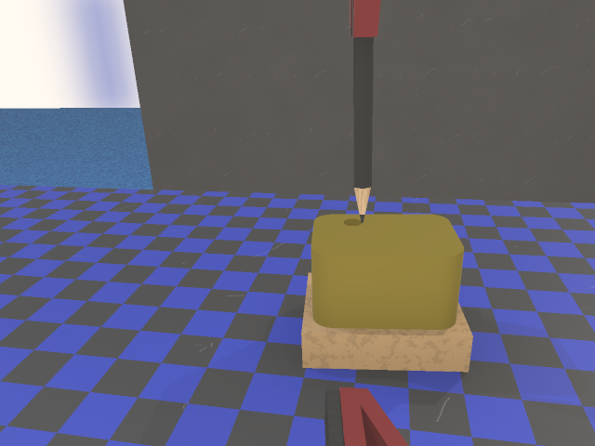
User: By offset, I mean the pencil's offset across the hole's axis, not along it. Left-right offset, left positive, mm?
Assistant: -3.8 mm

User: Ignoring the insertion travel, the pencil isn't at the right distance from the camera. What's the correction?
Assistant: Move it farther from the camera.
